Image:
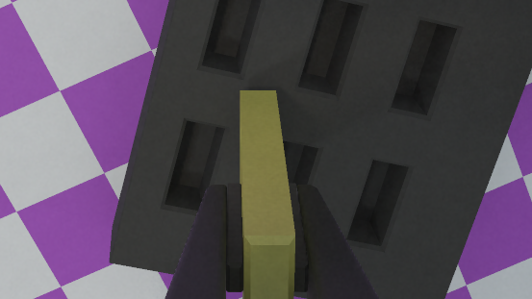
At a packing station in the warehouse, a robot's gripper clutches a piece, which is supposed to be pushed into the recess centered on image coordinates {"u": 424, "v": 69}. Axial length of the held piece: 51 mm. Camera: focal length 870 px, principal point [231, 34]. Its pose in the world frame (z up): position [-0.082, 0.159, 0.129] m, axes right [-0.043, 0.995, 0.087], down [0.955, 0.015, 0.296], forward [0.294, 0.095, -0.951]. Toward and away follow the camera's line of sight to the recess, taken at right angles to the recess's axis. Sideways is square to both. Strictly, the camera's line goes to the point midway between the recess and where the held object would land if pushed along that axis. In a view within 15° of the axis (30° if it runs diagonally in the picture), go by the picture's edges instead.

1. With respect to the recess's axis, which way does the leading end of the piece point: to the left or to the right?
Right
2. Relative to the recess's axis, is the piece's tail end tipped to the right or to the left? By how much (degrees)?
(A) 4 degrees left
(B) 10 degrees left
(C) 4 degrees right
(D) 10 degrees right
A
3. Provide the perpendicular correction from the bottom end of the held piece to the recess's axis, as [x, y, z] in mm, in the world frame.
[-11.1, 30.5, 0.0]
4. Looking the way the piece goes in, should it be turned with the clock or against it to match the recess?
With it
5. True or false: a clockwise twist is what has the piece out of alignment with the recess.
False
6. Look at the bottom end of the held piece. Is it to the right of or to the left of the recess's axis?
Left
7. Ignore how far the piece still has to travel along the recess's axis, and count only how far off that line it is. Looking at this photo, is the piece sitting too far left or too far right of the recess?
It's sitting too far left.
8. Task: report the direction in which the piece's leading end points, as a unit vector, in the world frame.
[-0.01, 0.09, -1.00]
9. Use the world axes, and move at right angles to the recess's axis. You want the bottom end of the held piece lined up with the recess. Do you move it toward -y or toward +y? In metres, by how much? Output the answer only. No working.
+y, 0.0305 m
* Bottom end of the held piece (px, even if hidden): [257, 131]
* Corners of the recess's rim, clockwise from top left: [421, 20], [458, 29], [428, 116], [391, 108]
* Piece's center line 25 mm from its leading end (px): [262, 198]
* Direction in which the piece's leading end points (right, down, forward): [0.00, -0.30, 0.95]
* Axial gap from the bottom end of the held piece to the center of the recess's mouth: 0.0029 m
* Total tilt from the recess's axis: 5 degrees
